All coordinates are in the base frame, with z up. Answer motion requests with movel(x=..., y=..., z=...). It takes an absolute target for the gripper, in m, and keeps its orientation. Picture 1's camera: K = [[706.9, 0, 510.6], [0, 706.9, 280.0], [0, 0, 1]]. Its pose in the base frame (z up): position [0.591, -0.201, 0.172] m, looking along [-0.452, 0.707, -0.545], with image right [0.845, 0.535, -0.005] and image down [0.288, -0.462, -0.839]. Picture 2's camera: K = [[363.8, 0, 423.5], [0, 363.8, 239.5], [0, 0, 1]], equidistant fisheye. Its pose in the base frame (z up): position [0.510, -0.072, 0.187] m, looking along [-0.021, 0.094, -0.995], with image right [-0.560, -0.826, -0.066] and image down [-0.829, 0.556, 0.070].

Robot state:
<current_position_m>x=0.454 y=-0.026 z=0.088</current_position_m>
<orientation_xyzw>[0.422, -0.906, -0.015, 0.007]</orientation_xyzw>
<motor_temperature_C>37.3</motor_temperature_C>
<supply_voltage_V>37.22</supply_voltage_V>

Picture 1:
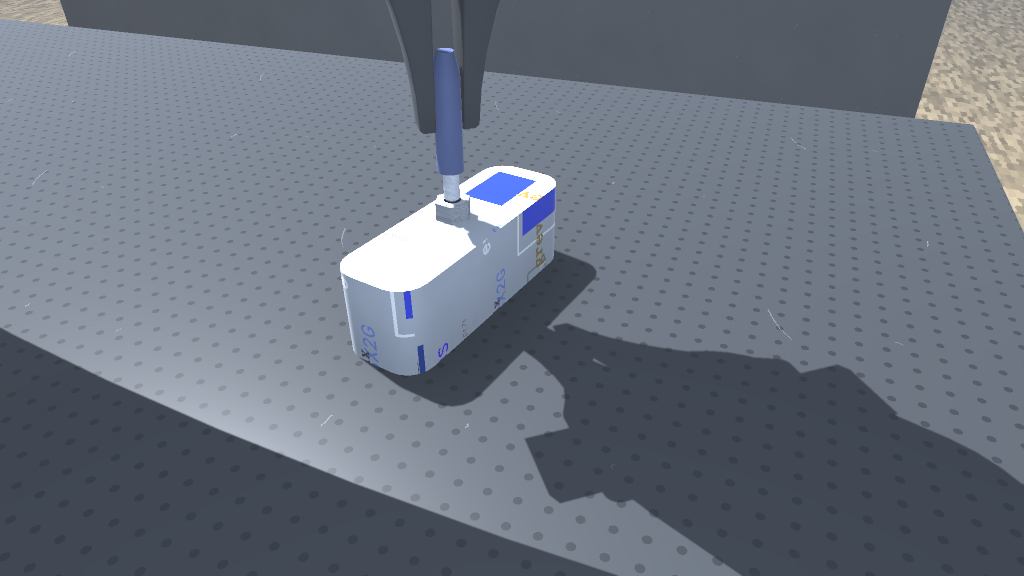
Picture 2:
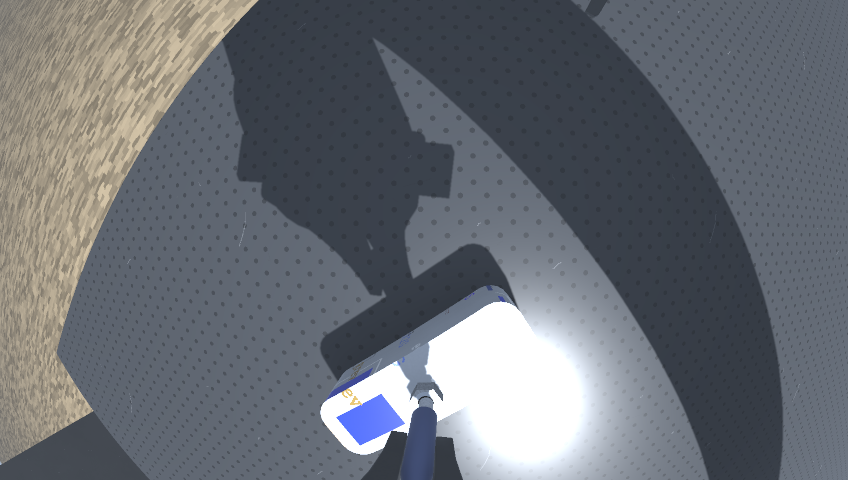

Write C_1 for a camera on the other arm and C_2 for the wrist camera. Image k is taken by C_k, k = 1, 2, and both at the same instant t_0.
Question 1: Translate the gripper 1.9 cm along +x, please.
movel(x=0.473, y=-0.026, z=0.088)

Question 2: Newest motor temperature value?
37.3 C

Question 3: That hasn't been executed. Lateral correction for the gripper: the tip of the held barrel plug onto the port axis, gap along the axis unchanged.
movel(x=0.454, y=-0.026, z=0.088)
